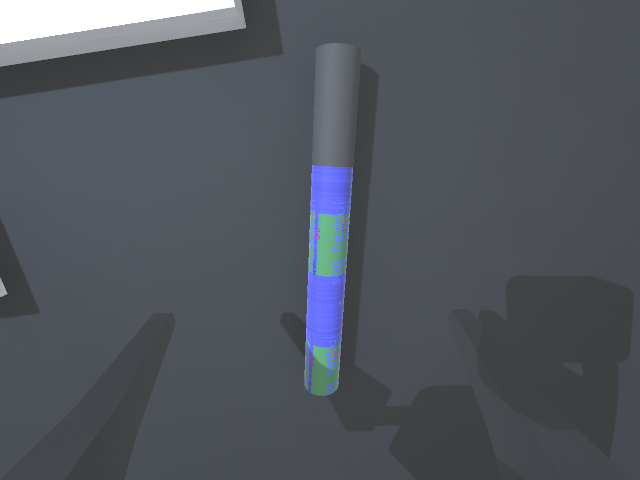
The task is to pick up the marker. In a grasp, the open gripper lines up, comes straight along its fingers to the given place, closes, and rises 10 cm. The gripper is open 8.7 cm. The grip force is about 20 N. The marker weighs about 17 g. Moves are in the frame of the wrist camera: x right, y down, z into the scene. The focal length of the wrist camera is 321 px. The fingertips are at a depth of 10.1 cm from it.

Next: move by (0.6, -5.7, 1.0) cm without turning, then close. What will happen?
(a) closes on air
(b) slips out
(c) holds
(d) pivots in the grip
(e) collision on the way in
a
